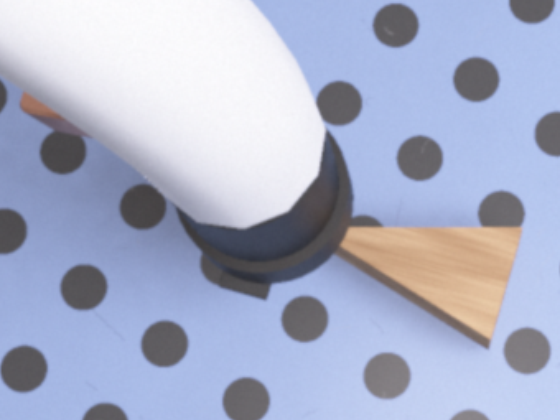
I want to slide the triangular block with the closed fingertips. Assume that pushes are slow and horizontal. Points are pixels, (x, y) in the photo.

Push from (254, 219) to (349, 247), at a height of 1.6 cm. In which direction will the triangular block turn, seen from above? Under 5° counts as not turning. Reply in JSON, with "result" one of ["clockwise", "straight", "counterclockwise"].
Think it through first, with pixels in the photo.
In the photo, it goes mostly right.
The center of mass is at (441, 272).
The push's line passes through the center of mass.
Pushing right, through the center of mass, slides it with almost no turn.
Answer: {"result": "straight"}
